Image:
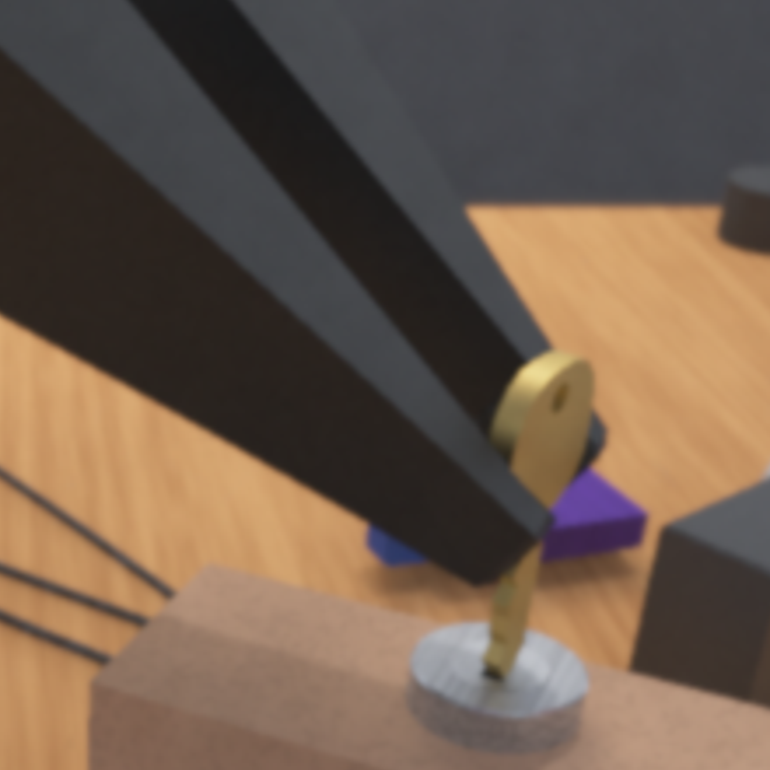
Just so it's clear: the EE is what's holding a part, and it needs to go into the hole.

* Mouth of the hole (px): x=499, y=665

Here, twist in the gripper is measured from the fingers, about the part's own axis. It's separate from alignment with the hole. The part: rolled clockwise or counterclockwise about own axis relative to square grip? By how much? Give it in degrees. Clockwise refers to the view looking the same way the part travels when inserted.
Unclear from this view: probably between 23° clockwise and 7° counterclockwise. I'd look again from closer, or from another side.
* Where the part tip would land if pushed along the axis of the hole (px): x=498, y=672
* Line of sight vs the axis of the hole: 59°
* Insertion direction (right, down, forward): [-0.02, 0.83, 0.55]

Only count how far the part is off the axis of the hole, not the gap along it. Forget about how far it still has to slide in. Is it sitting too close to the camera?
Yes
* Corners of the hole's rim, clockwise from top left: x=496, y=649, x=518, y=655, x=502, y=682, x=479, y=676
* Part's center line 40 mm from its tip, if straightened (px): x=550, y=387

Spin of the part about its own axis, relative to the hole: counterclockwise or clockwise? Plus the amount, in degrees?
Unclear from this view: probably between 21° clockwise and 9° counterclockwise. I'd look again from closer, or from another side.

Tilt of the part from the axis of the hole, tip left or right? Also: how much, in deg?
0°
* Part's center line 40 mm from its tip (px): x=547, y=389
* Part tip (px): x=499, y=670
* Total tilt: 1°
